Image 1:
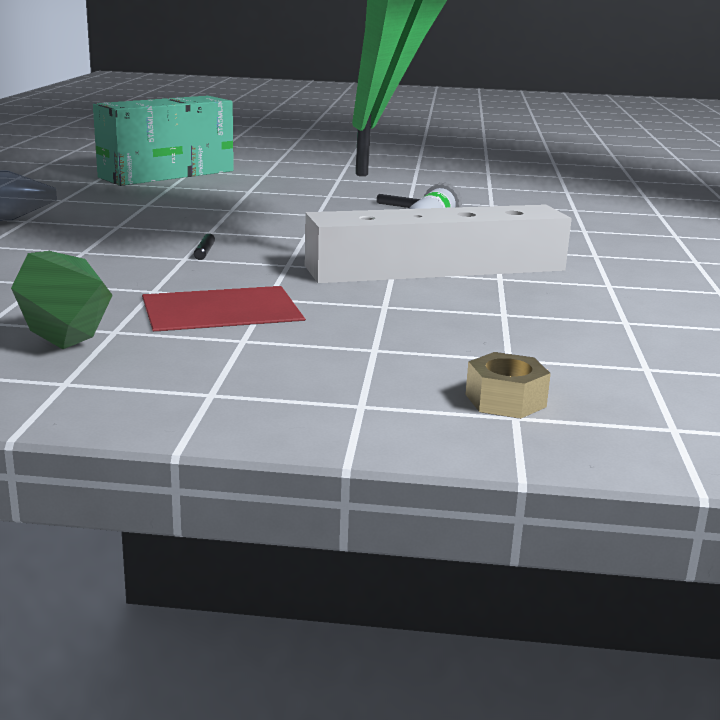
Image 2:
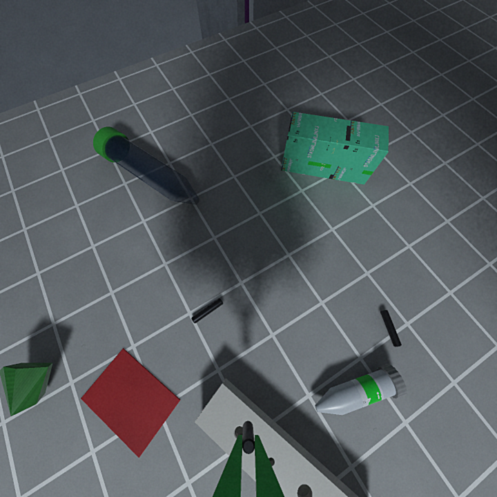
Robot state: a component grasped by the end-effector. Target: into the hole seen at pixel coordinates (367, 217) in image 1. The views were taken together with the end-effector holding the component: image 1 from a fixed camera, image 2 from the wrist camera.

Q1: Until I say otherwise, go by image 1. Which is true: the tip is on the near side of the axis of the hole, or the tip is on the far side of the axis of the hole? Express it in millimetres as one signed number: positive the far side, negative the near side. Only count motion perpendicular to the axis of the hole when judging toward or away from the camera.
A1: 10
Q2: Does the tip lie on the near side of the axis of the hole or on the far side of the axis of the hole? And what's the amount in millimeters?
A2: 10 mm to the far side
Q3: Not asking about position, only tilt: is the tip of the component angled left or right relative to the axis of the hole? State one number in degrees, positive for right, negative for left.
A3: -1
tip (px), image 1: (361, 175)
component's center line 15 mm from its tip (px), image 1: (363, 145)
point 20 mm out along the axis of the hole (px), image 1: (368, 177)
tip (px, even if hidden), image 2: (247, 426)
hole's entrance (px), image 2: (239, 432)
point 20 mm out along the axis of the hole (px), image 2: (238, 443)
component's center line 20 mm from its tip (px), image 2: (248, 438)
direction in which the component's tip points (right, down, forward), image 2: [-0.01, 0.35, 0.94]
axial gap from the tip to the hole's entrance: 19 mm
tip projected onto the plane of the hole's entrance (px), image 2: (247, 417)
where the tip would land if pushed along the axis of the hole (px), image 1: (360, 213)
